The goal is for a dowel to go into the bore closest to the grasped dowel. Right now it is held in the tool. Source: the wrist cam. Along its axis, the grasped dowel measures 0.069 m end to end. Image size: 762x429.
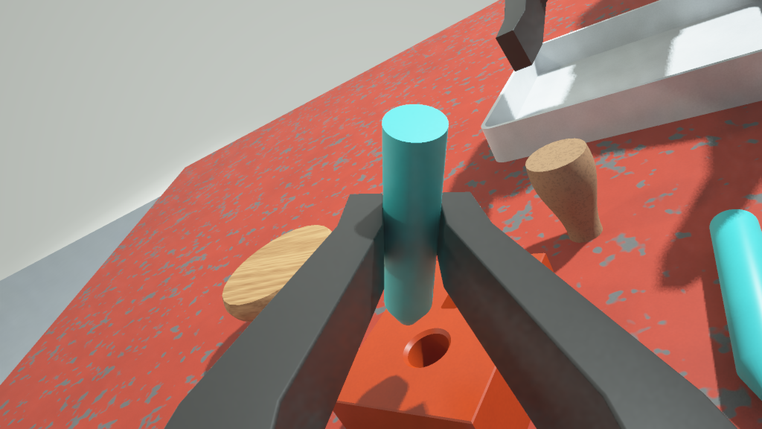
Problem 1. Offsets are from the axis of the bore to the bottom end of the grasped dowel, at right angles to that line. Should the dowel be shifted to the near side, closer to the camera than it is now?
No
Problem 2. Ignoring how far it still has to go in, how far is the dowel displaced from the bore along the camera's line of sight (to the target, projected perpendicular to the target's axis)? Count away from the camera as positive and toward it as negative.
-4.9 mm
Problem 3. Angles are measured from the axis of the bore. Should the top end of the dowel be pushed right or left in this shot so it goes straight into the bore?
Left.
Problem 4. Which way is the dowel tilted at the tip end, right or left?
Left
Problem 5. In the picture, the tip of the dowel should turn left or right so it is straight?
right
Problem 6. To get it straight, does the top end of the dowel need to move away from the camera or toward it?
Away
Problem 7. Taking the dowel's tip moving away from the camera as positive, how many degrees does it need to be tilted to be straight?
-26°
